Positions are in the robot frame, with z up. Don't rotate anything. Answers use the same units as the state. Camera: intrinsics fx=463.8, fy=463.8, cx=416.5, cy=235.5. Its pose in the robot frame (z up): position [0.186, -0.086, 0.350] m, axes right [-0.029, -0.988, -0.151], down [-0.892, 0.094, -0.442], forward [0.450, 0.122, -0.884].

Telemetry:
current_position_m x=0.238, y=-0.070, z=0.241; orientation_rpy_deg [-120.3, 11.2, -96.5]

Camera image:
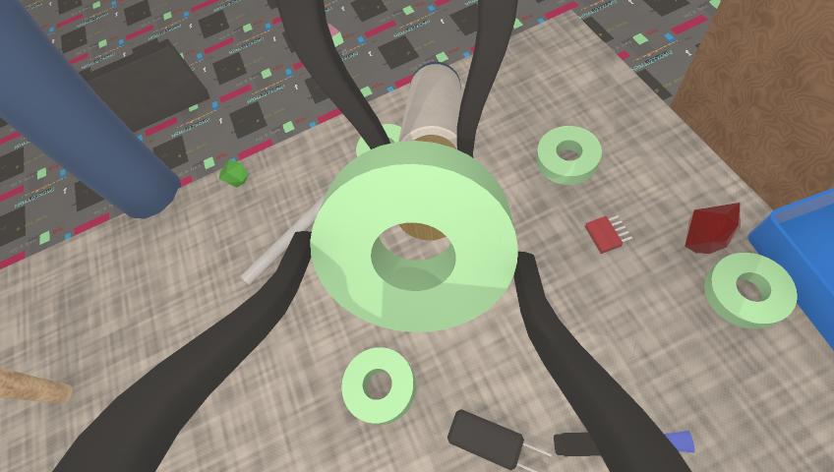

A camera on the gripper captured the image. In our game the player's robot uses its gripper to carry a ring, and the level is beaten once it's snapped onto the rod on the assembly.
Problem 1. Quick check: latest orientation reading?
[-120.3, 11.2, -96.5]
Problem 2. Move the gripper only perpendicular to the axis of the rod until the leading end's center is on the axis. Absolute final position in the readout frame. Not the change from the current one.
x=0.238, y=-0.073, z=0.240
